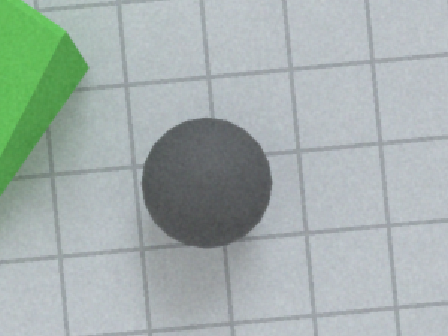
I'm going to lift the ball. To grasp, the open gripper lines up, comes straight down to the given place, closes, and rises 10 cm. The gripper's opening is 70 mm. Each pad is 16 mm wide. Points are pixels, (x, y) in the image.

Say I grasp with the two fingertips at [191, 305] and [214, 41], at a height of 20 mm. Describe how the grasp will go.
It's held firmly, and lifts cleanly.
